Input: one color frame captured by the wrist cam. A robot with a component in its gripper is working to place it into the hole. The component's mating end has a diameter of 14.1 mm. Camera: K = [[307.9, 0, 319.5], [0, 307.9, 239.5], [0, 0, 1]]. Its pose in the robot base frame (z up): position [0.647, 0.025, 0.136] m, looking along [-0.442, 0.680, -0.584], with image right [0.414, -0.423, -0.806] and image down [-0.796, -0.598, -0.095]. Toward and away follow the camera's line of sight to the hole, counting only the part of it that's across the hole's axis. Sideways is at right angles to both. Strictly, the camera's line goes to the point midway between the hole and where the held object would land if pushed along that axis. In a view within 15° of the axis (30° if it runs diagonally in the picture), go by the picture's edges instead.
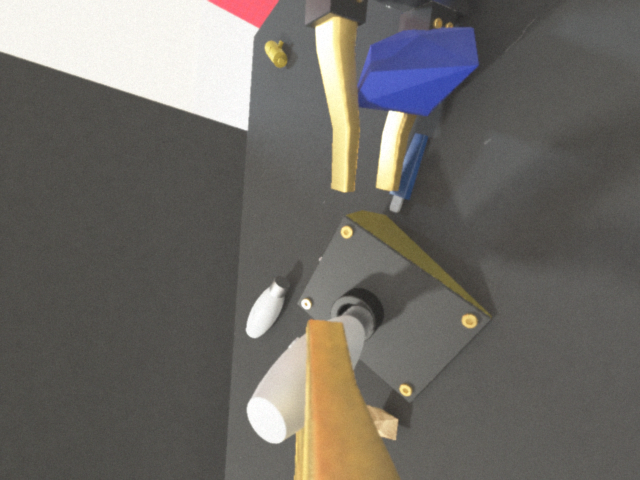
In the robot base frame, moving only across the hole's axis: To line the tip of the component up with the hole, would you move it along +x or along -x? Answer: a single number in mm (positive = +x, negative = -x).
-3.2
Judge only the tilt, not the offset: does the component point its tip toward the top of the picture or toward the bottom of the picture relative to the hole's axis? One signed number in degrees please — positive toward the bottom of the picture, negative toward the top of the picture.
-1
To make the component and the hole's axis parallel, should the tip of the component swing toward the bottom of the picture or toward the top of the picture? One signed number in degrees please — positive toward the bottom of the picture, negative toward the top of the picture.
+1
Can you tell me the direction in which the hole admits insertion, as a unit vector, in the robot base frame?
[0.00, 0.47, -0.88]
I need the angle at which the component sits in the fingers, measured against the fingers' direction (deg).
33 degrees
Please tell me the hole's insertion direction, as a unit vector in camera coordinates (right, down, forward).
[0.51, -0.20, 0.84]
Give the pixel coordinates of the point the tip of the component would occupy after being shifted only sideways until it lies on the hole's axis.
(351, 320)
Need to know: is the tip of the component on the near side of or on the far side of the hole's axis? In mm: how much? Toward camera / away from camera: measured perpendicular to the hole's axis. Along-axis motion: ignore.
near side, 3.7 mm
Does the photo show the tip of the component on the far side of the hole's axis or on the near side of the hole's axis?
near side
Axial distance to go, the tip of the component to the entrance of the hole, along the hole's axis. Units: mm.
0.5 mm
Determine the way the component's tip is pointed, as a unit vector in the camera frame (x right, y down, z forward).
[0.50, -0.20, 0.84]
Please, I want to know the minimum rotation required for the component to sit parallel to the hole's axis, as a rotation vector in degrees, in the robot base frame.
[-1, 0, 0]
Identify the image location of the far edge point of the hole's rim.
(343, 328)
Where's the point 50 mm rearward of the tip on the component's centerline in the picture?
(300, 383)
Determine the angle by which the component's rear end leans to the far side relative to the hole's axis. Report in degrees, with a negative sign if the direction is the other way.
0
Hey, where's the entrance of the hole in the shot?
(351, 319)
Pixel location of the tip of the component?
(359, 319)
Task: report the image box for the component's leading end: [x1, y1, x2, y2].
[346, 306, 373, 333]
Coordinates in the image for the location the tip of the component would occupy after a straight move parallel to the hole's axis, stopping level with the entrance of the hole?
(360, 319)
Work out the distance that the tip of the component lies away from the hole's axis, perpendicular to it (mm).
4.5 mm
